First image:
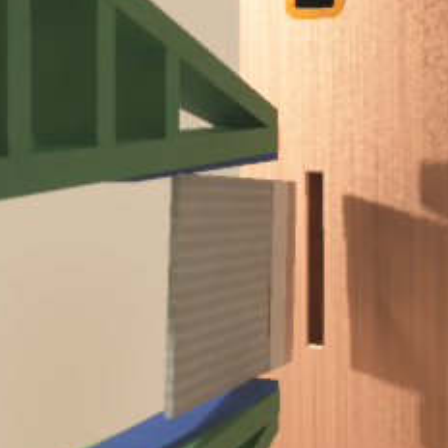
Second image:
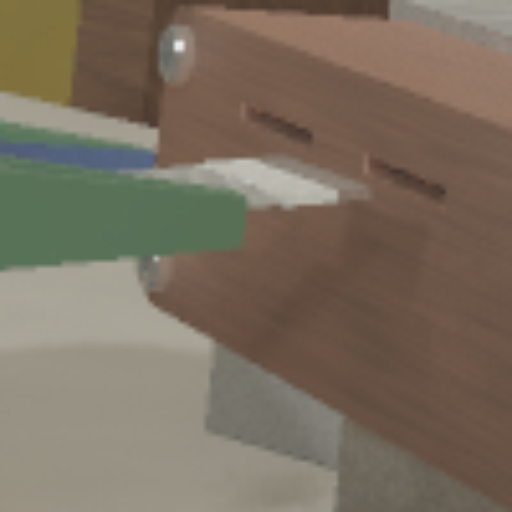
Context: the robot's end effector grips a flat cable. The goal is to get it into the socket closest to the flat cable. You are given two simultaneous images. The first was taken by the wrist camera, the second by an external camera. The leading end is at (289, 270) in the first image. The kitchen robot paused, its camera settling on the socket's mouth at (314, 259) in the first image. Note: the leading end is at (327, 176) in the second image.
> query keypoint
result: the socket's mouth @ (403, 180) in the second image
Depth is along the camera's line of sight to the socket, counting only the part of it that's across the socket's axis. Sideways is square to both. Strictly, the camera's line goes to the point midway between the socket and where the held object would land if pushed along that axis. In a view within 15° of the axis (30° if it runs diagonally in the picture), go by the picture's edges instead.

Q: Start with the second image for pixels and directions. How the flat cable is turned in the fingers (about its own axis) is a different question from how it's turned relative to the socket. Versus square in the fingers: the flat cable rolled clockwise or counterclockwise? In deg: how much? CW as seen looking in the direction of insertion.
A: 0 deg
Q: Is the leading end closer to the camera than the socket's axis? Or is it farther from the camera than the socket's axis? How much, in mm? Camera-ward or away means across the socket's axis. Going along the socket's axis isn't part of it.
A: 0.1 mm farther
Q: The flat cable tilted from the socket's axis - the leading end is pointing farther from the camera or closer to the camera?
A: farther
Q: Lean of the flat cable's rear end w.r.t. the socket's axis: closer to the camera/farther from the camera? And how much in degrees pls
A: 4 deg closer
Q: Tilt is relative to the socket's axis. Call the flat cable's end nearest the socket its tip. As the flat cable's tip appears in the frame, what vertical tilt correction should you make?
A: Tip tilted down
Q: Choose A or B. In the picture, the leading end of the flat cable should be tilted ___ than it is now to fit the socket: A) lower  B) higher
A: A
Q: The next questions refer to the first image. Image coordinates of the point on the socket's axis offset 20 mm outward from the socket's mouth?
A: (248, 285)
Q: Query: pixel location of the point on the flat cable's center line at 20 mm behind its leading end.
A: (238, 280)
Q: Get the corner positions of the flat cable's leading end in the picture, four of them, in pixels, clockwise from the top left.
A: (286, 181), (296, 181), (292, 360), (282, 360)
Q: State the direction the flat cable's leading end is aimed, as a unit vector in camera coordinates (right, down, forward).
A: [0.26, 0.09, 0.96]
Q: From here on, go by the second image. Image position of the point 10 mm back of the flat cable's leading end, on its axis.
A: (239, 184)
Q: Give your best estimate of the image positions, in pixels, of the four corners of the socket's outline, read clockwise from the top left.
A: (366, 156), (443, 189), (441, 204), (364, 171)
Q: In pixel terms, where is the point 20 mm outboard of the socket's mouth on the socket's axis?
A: (223, 170)
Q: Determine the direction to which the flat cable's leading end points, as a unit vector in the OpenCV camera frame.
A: [0.90, -0.05, 0.43]
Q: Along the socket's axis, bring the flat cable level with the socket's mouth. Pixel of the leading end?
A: (402, 180)
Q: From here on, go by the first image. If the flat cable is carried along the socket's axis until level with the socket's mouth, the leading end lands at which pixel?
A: (315, 260)
